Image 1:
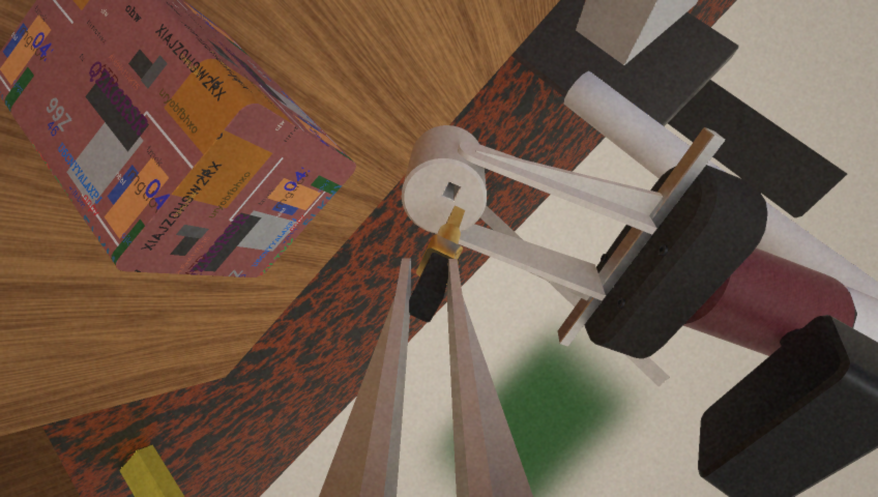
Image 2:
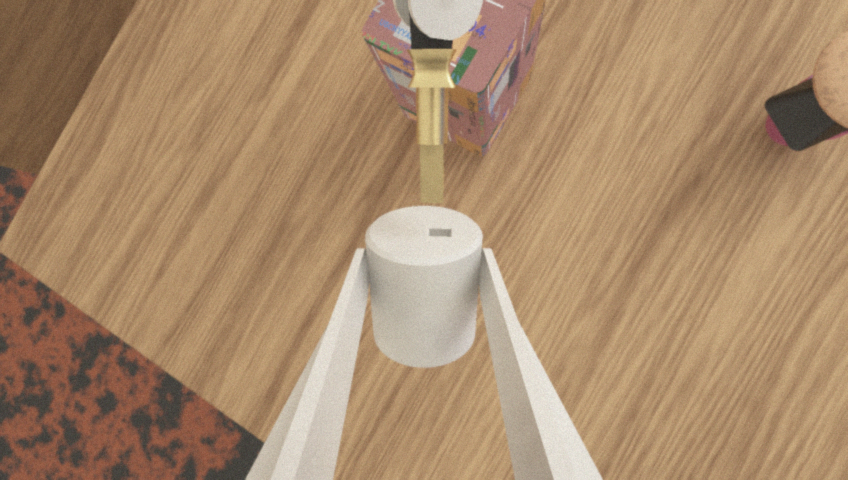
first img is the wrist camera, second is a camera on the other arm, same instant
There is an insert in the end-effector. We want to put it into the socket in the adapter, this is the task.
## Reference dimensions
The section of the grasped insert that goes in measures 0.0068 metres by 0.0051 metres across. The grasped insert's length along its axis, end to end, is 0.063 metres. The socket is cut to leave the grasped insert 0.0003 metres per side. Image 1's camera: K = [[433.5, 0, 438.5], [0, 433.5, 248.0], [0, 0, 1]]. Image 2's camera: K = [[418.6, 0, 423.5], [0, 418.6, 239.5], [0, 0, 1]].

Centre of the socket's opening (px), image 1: (451, 191)
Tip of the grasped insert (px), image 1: (456, 213)
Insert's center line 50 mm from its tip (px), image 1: (432, 279)
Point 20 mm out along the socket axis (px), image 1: (449, 213)
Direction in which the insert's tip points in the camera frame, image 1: [0.20, -0.52, 0.83]
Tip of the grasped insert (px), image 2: (432, 200)
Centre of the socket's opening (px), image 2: (439, 231)
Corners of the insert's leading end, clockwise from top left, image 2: (421, 198), (443, 198), (442, 203), (420, 202)
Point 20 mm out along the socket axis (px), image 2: (440, 175)
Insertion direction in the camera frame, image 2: [0.00, 0.86, 0.50]
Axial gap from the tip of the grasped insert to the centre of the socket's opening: 13.3 mm
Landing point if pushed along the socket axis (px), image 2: (431, 237)
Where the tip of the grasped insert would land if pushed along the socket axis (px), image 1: (457, 199)
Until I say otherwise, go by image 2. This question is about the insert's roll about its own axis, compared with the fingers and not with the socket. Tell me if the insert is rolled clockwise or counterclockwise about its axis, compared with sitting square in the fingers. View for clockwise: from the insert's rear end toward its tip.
Clockwise
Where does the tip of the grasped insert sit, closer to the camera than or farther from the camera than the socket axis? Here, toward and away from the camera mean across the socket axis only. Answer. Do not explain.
Closer
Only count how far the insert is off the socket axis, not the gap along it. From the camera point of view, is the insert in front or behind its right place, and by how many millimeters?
In front, 4.0 mm
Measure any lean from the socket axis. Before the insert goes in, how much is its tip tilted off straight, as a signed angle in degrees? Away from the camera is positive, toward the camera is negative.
-9°
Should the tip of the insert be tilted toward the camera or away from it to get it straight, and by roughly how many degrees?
Away from the camera, 9°
